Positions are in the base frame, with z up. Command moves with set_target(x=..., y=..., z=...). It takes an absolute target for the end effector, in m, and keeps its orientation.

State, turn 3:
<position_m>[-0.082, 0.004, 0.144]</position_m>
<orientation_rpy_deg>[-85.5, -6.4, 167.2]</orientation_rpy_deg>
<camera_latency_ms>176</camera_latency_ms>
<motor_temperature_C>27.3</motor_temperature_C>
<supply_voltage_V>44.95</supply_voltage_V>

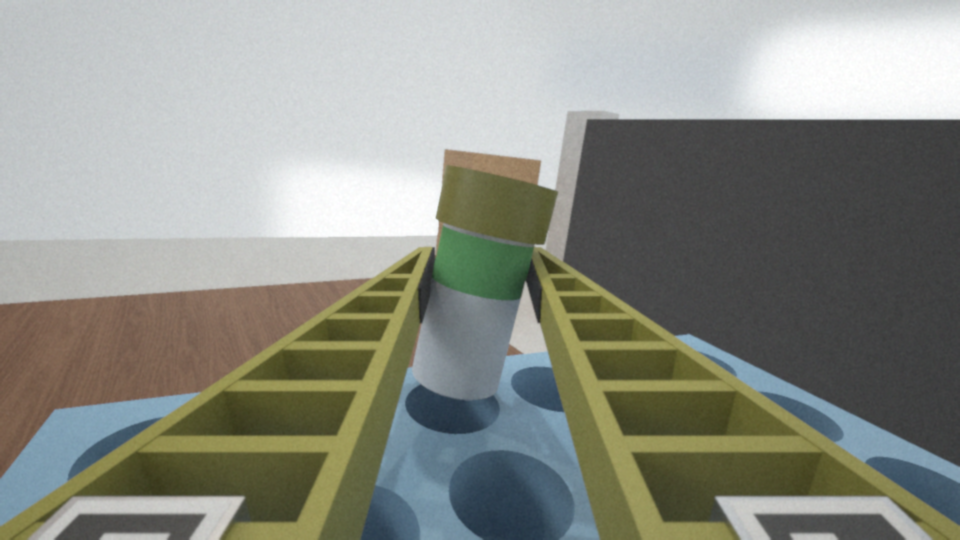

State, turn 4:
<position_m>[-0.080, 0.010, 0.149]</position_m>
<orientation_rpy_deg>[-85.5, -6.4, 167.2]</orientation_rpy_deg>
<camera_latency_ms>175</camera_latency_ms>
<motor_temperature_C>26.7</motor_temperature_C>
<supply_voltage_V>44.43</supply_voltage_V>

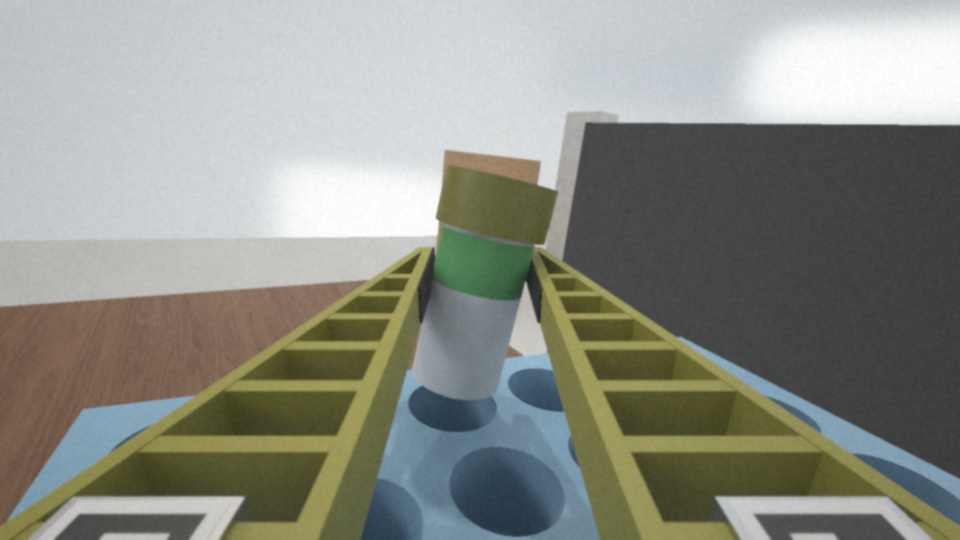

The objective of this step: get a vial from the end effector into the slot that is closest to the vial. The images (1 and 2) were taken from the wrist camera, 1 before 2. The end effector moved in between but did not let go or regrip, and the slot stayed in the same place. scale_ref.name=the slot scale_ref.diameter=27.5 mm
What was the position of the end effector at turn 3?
[-0.082, 0.004, 0.144]
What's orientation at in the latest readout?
[-85.5, -6.4, 167.2]
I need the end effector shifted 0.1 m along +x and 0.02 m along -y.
set_target(x=0.020, y=-0.010, z=0.149)
